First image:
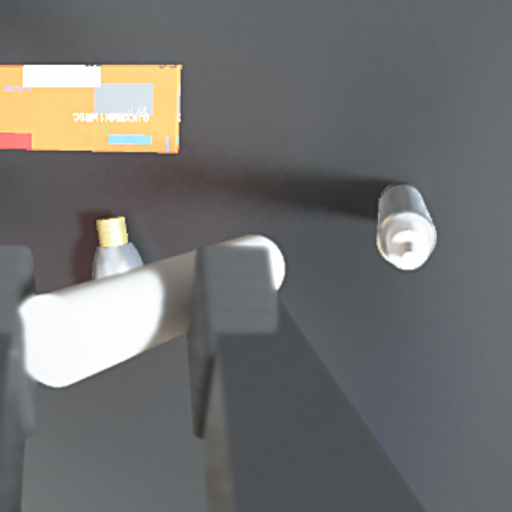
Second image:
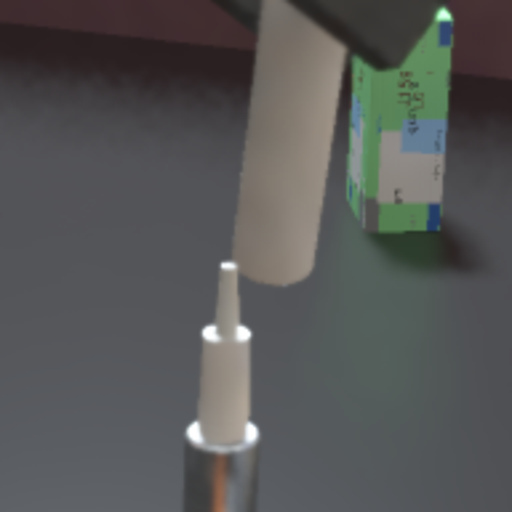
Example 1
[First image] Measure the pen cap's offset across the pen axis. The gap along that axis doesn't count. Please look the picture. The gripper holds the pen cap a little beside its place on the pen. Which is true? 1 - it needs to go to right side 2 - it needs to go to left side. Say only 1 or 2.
1
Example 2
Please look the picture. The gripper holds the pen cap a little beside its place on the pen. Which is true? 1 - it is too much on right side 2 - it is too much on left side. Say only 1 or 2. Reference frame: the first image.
2
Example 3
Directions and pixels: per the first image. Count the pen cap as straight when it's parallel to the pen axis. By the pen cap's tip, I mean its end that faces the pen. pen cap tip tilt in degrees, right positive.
17.1
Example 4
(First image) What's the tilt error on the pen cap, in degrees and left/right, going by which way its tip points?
17.1° right
